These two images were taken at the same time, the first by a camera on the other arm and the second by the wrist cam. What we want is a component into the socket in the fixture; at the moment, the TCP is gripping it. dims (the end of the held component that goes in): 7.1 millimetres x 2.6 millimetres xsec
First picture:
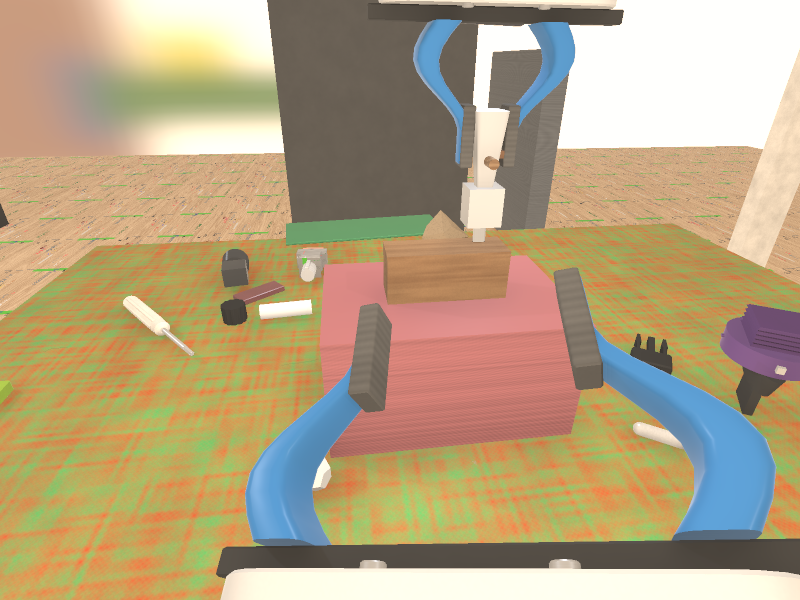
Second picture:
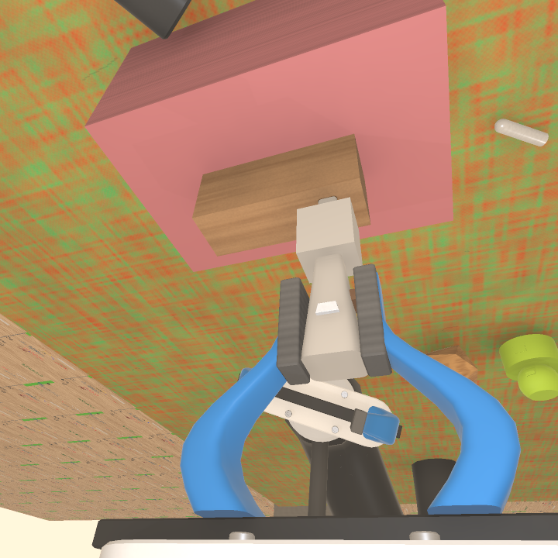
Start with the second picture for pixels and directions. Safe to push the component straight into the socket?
Yes. It's lined up and straight, so push it straight in.
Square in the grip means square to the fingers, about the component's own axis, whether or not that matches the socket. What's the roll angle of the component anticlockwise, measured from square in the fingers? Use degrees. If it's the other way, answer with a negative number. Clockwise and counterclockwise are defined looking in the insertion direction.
0
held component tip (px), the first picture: [478, 241]
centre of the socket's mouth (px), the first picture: [478, 241]
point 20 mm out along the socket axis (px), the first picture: [481, 206]
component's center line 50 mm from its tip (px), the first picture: [486, 148]
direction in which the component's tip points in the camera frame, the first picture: [-0.01, 0.89, 0.46]
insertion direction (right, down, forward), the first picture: [-0.01, 0.89, 0.46]
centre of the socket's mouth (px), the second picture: [327, 200]
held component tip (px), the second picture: [327, 200]
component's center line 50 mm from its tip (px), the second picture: [332, 311]
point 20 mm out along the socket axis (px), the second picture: [329, 238]
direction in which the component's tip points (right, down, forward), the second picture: [0.05, -0.78, 0.63]
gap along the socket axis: 0 mm
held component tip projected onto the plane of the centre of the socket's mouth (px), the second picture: [327, 200]
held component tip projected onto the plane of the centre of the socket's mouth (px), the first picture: [478, 241]
